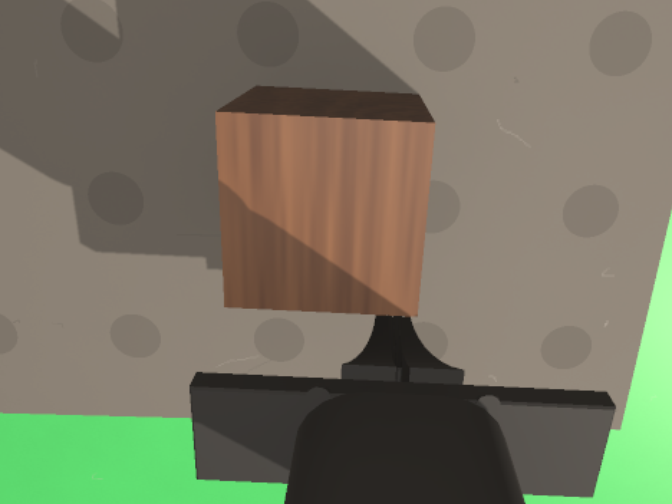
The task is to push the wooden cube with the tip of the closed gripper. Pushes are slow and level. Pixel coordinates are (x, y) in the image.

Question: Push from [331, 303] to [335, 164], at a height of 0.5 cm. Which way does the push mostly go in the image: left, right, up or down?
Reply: up

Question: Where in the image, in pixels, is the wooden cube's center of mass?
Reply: [330, 191]

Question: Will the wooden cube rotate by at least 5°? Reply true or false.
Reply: false
